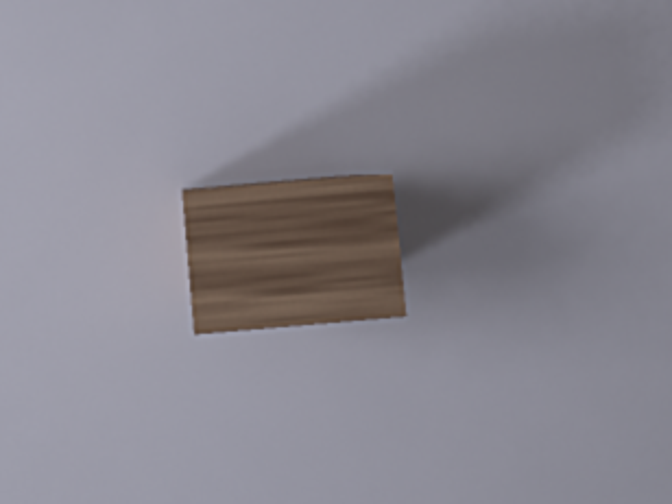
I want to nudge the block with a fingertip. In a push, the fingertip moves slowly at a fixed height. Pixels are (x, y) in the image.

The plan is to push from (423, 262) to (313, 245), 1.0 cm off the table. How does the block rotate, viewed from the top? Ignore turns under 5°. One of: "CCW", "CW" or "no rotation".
no rotation
